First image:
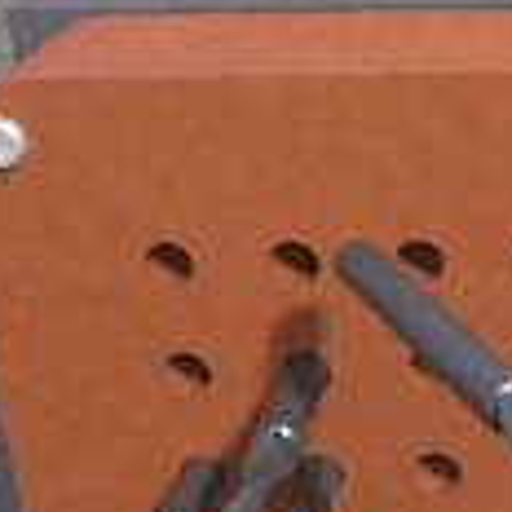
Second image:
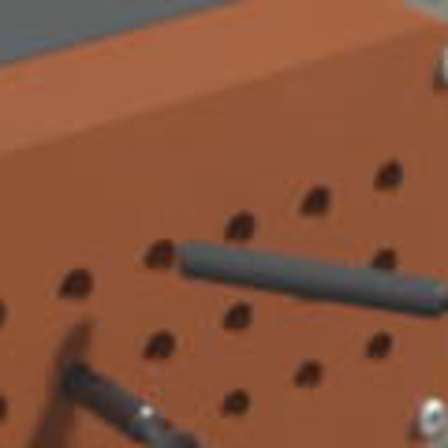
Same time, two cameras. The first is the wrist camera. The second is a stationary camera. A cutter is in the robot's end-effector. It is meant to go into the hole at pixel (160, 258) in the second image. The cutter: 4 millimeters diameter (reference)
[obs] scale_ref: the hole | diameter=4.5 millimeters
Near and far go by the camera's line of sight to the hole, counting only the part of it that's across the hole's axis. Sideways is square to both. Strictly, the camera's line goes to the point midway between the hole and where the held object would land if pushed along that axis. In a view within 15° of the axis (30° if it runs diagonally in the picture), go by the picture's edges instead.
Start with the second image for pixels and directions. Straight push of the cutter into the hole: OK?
Not yet. Swing the cutter's back end 20 deg toward the bottom of the picture and 27 deg nearer to the camera, pivoting on its leading end. Move the cutter 1.2 mm toward the bottom of the picture and 5.6 mm further from the camera. Then guide it straight in.
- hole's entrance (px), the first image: (418, 262)
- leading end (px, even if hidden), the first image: (355, 259)
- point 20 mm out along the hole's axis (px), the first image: (380, 381)
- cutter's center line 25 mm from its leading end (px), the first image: (499, 395)
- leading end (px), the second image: (182, 258)
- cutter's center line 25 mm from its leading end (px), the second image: (421, 297)
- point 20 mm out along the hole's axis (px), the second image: (283, 330)
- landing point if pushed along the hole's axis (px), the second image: (133, 230)
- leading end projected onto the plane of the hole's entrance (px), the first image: (373, 217)
